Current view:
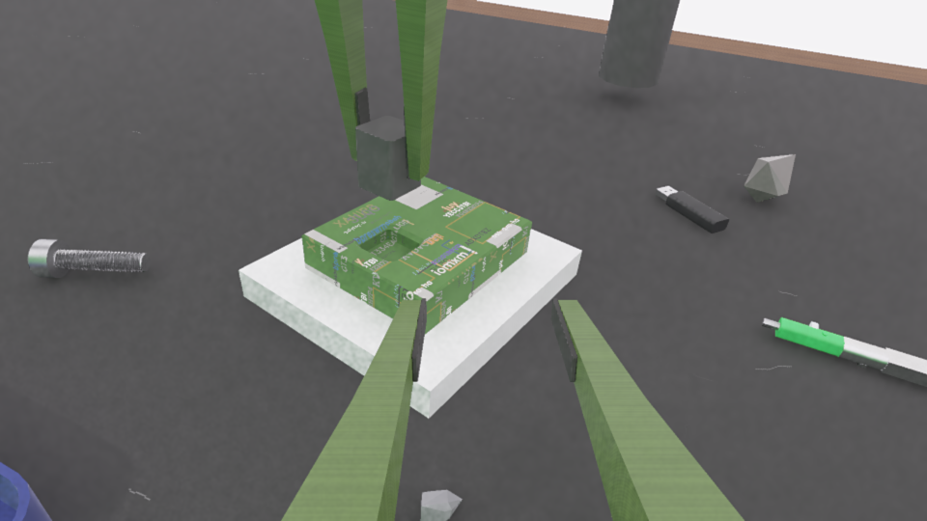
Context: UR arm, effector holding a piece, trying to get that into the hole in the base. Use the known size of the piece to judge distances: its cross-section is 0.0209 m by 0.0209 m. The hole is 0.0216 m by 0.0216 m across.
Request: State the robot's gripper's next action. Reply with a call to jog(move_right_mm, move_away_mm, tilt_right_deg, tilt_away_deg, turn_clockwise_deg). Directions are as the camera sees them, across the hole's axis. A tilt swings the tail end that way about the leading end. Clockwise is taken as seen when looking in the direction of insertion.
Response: jog(-0.2, -0.2, 0, 0, 0)
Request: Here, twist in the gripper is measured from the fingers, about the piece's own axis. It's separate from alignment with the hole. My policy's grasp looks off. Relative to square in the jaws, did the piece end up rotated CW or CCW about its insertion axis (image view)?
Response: CW
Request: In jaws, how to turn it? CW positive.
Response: -7.8°
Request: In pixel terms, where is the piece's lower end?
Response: (389, 185)
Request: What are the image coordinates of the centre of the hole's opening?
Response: (389, 241)
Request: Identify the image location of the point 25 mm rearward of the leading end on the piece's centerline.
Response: (389, 131)
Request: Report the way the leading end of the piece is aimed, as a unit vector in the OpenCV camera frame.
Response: [-0.07, 0.81, 0.58]
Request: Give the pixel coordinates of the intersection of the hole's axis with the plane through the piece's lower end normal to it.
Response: (389, 185)
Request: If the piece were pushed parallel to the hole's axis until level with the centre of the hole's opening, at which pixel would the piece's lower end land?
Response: (390, 241)
